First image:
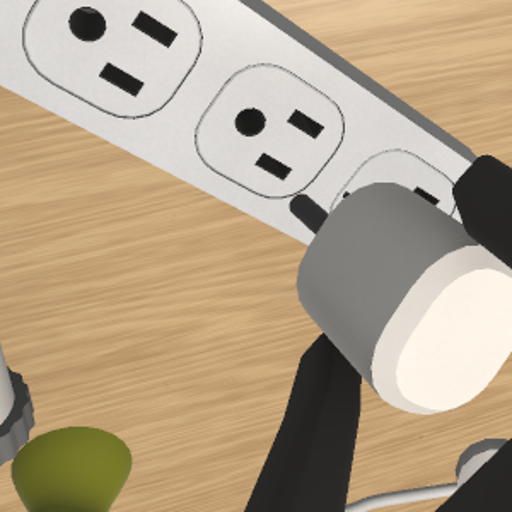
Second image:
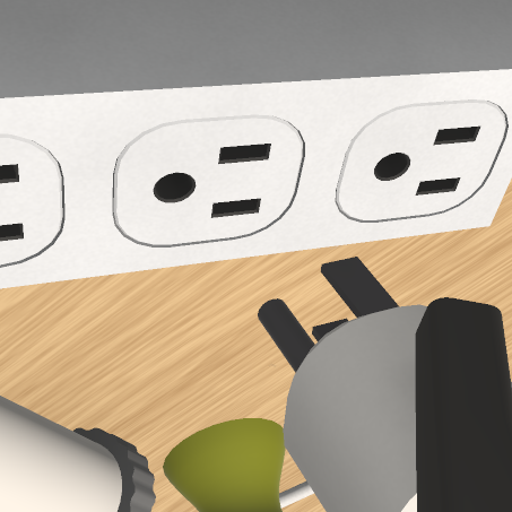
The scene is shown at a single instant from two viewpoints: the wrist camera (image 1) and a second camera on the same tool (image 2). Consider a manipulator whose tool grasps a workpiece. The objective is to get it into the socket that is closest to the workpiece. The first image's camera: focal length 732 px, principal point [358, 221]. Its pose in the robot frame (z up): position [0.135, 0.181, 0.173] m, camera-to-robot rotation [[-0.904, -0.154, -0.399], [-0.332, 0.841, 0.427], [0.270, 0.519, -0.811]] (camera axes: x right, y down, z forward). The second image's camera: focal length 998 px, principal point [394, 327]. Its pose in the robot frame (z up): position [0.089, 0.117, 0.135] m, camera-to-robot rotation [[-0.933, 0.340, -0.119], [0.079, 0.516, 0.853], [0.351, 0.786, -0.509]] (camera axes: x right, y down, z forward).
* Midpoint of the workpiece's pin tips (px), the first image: [319, 214]
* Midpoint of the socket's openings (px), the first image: [271, 135]
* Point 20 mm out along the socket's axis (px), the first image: [288, 176]
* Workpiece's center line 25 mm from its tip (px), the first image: [381, 268]
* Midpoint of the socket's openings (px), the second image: [210, 184]
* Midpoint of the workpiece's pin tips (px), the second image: [304, 301]
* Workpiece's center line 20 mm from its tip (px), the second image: [366, 383]
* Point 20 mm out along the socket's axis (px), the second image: [243, 277]
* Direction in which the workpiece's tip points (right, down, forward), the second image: [-0.50, -0.61, 0.61]
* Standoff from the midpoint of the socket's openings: 24.4 mm
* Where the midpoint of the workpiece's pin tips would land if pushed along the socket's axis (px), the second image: [260, 190]
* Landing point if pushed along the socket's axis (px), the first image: [296, 161]
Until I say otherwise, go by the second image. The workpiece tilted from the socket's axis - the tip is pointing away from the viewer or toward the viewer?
Away
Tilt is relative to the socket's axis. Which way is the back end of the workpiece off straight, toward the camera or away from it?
Toward the camera, by 9°.
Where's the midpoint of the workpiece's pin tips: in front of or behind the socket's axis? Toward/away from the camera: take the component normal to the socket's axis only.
Behind
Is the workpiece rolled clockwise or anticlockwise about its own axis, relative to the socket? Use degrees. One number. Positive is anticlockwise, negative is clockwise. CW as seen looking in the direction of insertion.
-1
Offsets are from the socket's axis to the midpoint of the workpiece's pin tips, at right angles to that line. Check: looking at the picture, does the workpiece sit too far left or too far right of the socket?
Too far right
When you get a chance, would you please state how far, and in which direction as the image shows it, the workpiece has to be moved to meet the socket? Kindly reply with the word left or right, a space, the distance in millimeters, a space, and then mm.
left 7.5 mm
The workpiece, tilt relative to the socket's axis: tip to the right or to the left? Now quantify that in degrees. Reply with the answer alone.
11 degrees left
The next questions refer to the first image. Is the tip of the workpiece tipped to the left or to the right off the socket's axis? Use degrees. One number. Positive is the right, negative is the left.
-14
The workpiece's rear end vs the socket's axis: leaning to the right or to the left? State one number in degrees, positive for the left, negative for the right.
-14
